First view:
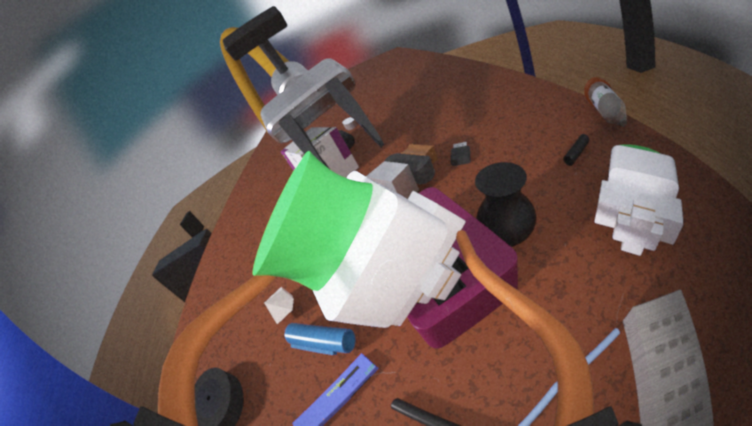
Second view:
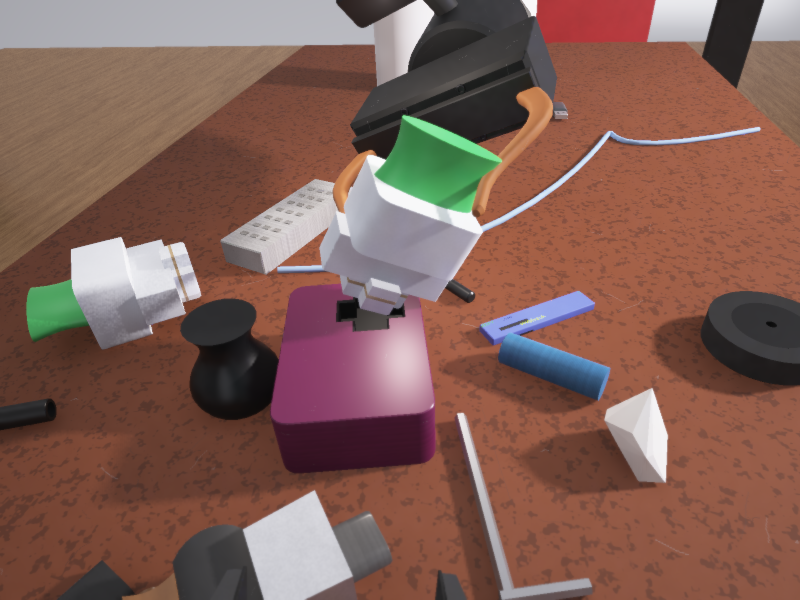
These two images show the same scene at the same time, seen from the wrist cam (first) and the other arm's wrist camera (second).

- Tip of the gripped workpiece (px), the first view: [435, 271]
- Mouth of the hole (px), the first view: [436, 275]
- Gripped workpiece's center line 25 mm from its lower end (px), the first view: [400, 260]
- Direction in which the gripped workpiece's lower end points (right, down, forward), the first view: [0.76, 0.34, 0.55]
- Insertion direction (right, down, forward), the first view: [0.41, 0.70, 0.59]
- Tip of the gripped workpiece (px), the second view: [369, 292]
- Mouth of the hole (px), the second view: [370, 308]
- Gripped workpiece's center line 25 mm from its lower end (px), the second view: [391, 251]
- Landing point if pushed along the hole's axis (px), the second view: [370, 305]
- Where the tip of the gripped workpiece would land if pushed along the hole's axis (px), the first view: [438, 279]

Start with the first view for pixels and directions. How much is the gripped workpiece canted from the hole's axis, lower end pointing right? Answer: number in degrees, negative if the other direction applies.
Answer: 28

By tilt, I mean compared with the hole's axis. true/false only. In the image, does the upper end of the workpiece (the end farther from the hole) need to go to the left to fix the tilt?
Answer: false

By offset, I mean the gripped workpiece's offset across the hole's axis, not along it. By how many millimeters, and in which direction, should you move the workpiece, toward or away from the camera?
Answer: 2.9 mm away from the camera

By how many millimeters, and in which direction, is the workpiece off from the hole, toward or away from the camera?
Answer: 2.9 mm toward the camera

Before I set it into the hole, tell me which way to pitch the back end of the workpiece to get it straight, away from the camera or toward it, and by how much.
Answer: Away from the camera by 7°

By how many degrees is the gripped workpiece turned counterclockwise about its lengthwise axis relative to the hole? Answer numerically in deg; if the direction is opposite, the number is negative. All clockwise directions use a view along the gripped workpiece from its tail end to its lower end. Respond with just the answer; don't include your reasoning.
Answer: 8

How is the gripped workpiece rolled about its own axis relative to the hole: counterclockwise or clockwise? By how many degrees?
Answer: 8 deg counterclockwise
